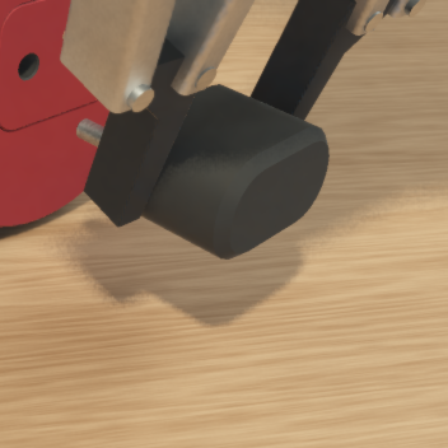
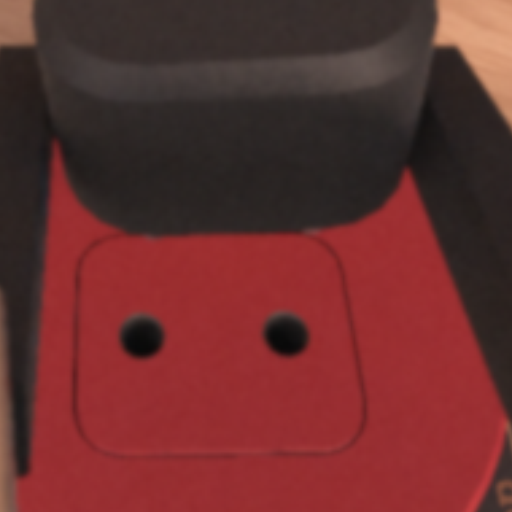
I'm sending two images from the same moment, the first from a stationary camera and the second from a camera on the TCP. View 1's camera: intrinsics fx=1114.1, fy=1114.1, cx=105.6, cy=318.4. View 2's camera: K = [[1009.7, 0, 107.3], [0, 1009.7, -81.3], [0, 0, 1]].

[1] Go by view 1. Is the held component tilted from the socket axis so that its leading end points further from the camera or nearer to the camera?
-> Nearer

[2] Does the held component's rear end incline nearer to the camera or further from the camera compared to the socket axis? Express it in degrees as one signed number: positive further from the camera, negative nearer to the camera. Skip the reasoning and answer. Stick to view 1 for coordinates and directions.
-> +2
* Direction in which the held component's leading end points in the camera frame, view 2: [0.09, 0.71, 0.70]

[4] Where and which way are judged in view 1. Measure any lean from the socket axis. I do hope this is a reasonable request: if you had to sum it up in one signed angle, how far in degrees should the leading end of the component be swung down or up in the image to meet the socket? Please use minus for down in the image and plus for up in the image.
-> +2°

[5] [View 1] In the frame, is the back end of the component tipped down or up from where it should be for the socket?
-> up

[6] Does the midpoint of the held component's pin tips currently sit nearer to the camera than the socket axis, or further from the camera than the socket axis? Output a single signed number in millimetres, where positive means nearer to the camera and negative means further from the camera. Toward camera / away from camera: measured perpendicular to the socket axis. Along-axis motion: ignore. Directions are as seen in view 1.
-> -1

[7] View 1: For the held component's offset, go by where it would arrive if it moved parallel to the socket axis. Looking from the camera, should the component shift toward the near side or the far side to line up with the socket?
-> Near side
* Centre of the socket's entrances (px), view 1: (60, 56)

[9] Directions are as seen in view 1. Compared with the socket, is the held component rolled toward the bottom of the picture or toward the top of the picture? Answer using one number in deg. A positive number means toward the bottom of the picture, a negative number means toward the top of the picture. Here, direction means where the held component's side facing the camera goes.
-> 0
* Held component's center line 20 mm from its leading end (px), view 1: (183, 149)
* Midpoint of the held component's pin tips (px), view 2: (232, 222)
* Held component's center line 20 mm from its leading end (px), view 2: (231, 131)

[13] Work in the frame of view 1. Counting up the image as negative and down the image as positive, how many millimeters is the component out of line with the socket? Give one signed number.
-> +6 mm

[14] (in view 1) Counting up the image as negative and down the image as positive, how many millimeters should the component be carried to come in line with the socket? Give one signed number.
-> -6 mm
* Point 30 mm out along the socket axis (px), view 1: (159, 107)
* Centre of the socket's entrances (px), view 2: (213, 334)
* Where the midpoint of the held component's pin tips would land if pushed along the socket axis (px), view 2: (225, 292)
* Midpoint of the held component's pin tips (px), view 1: (111, 114)
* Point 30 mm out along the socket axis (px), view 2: (224, 219)
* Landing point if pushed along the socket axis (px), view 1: (52, 83)

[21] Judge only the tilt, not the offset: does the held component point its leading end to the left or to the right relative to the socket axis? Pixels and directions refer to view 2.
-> Right
